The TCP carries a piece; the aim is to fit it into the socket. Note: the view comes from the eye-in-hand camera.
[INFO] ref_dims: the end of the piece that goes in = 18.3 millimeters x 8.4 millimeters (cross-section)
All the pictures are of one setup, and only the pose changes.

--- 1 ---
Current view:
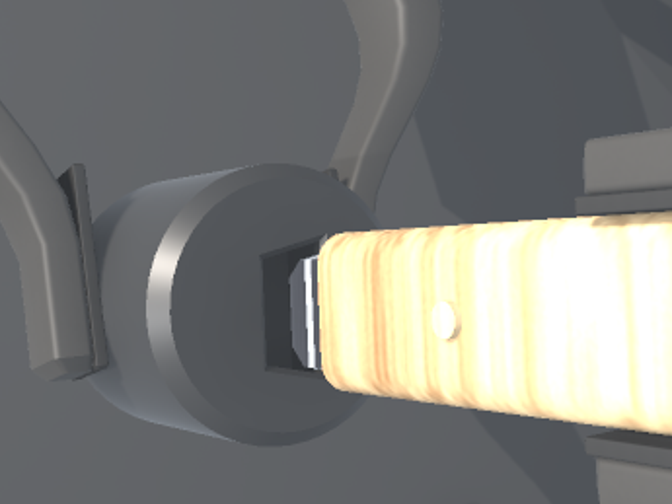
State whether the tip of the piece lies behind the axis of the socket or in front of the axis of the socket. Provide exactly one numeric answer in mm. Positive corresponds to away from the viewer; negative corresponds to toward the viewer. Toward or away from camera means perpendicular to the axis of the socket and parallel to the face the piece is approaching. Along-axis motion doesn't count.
0.0
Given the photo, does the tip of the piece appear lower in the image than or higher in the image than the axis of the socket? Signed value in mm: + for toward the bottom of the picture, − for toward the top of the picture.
0.0
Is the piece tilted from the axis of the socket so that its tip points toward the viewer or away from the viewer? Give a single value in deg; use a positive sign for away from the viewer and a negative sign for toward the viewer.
0

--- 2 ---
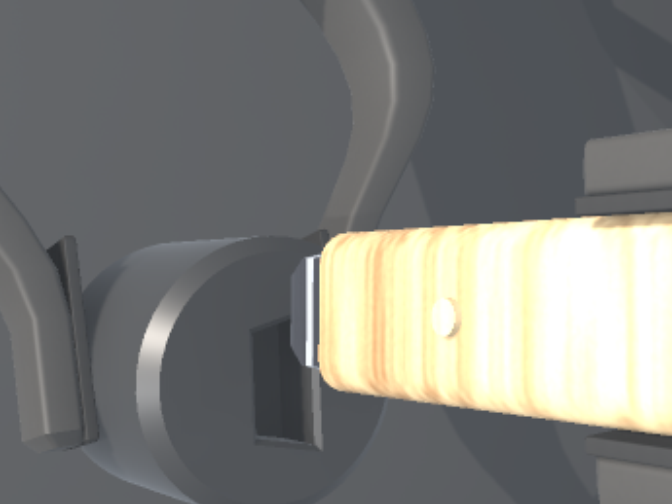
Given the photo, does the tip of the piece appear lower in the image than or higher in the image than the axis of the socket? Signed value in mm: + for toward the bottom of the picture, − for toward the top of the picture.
-10.3
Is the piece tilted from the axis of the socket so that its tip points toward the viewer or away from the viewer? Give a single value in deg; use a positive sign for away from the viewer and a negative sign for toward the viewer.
0

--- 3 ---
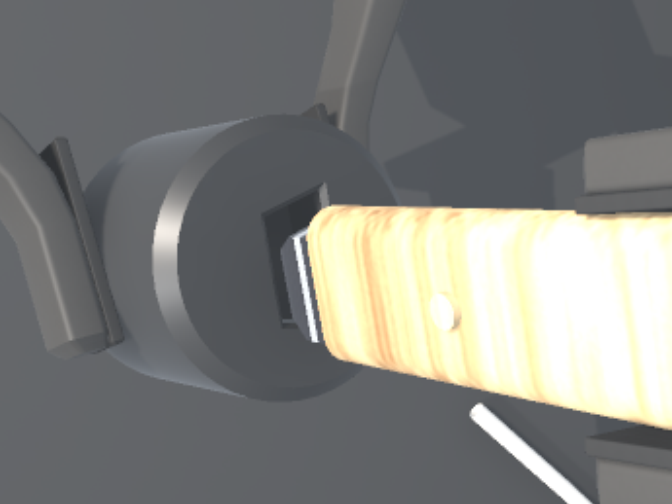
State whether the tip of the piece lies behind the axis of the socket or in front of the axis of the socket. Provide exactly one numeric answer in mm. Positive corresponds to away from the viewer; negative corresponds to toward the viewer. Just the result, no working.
-0.4
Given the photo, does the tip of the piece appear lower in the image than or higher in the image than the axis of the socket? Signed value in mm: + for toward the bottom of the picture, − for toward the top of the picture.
2.2
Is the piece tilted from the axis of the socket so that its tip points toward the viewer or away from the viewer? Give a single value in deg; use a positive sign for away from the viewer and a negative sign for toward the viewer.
-1

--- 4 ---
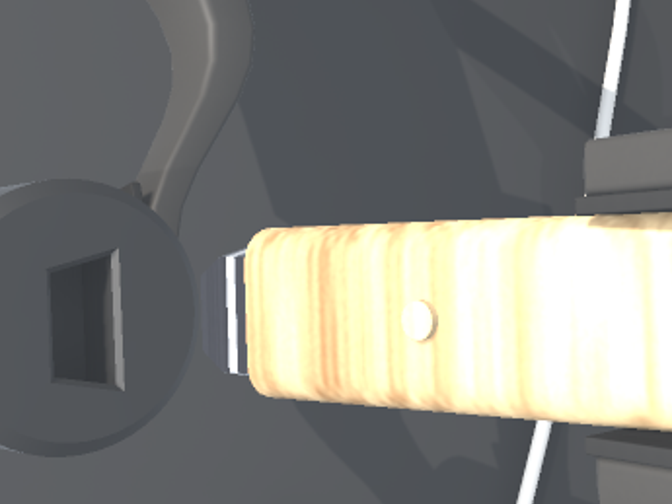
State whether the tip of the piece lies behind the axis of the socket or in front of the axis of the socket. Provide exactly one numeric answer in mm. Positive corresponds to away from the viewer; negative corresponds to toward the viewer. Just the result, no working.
3.3
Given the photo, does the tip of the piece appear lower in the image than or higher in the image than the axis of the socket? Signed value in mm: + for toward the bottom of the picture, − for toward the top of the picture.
-2.0
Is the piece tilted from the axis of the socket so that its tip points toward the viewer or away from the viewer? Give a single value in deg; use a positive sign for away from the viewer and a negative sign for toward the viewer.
-7

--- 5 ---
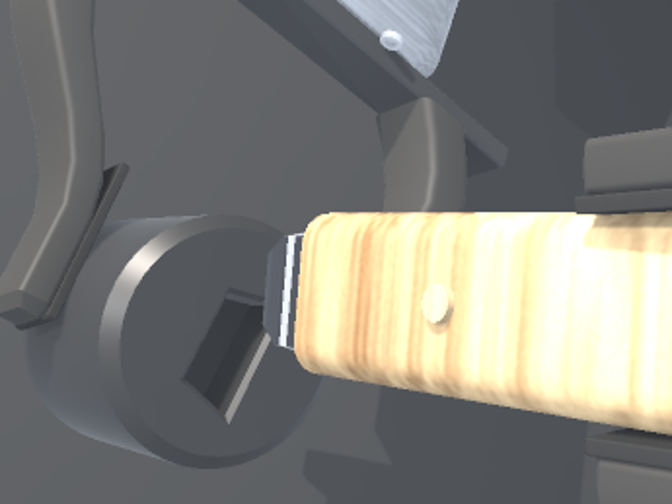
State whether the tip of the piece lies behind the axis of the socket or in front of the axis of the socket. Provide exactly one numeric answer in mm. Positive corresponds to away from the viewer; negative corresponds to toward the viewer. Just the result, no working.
-7.4
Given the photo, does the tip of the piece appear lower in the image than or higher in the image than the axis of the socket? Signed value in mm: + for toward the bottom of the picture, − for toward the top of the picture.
-9.1
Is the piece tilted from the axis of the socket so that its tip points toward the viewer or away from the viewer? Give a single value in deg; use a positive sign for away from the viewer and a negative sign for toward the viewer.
-2

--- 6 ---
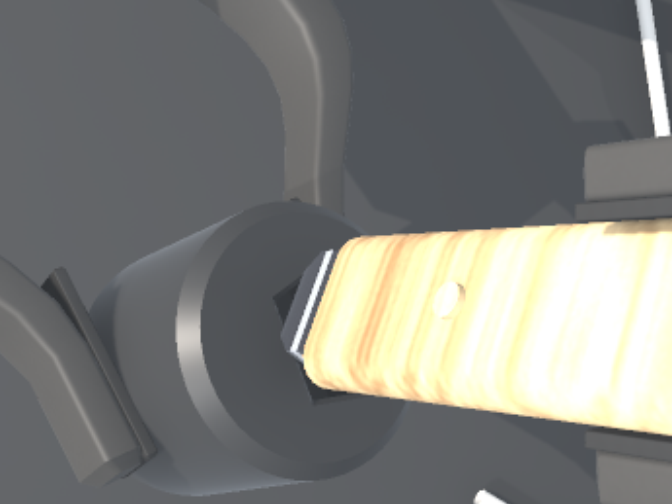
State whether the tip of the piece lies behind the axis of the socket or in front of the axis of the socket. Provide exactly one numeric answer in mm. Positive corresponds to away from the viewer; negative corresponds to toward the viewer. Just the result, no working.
-2.3
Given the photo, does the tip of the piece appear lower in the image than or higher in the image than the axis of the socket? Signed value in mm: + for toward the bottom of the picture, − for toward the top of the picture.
-4.4
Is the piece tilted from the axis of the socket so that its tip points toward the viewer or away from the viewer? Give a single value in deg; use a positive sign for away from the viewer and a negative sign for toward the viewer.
6

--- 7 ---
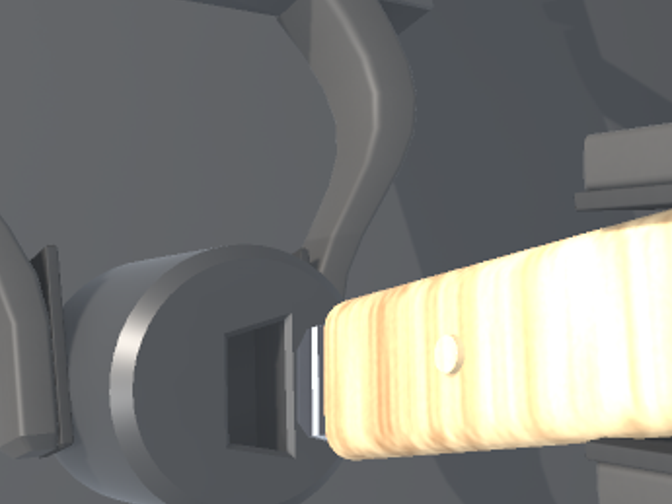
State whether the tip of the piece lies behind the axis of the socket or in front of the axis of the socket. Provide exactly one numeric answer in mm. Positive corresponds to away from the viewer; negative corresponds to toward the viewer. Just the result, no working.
2.7
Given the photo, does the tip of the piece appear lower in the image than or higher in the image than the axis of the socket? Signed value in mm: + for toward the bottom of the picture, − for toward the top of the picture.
-0.5
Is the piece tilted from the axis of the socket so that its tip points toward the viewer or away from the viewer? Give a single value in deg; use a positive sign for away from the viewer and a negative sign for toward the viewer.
1
